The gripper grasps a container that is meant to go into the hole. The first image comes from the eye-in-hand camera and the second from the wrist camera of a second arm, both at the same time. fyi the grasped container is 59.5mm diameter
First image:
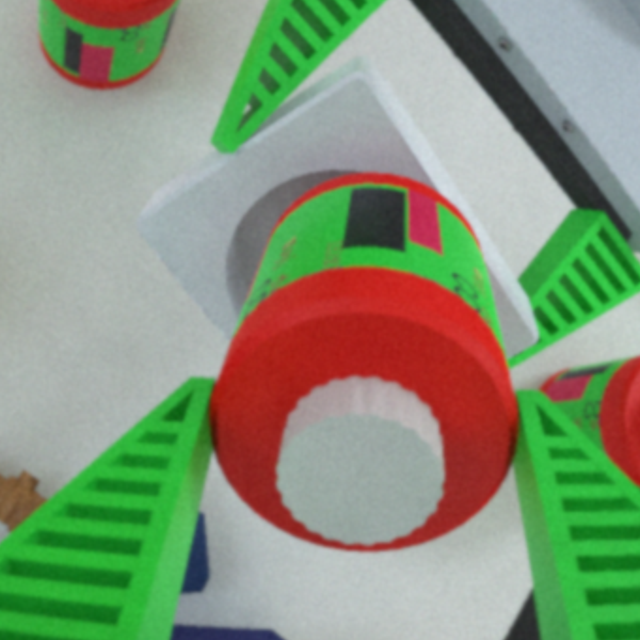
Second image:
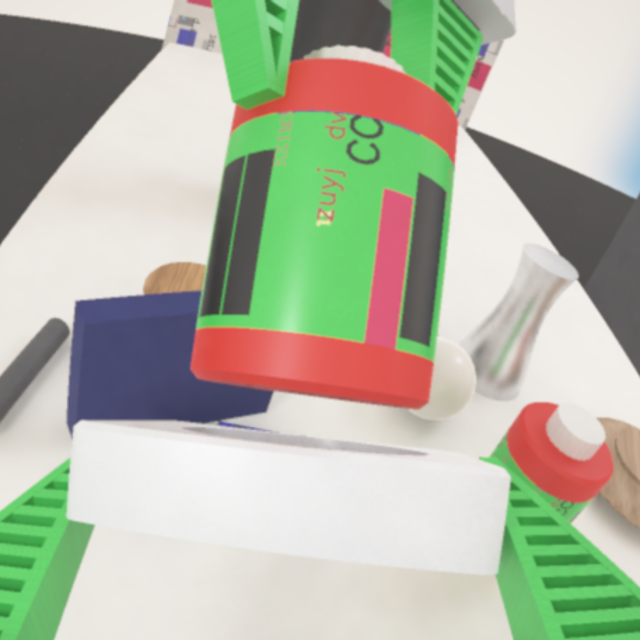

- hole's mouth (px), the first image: (340, 280)
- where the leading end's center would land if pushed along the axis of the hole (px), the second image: (303, 442)
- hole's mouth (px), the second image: (305, 440)
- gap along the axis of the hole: 12 mm
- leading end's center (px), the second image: (308, 394)
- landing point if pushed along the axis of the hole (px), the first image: (374, 257)
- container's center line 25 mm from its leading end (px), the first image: (370, 319)
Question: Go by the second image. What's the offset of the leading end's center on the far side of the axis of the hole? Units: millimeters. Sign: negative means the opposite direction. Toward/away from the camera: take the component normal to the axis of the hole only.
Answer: -12
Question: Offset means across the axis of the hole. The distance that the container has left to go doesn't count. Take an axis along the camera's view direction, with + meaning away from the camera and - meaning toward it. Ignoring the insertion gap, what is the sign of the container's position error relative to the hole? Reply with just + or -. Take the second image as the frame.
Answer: -
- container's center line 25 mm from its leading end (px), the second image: (322, 295)
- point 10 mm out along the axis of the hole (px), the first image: (338, 296)
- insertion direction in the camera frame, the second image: [-0.11, 0.99, -0.02]
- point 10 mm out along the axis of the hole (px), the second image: (309, 403)
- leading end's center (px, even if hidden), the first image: (373, 276)
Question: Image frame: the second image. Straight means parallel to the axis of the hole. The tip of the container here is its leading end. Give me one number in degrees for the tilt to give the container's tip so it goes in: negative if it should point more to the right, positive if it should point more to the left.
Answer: -2°
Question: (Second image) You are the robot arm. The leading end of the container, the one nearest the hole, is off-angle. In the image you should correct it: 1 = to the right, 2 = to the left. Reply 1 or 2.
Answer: 1
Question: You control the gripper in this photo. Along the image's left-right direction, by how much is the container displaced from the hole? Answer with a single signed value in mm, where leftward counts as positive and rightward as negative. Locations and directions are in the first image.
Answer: -9 mm
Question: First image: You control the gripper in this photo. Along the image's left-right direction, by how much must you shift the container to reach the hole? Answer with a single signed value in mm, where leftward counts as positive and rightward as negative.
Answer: +9 mm
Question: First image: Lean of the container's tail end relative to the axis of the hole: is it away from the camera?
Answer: no
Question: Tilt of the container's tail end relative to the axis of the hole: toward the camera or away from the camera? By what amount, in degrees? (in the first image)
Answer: 2° toward
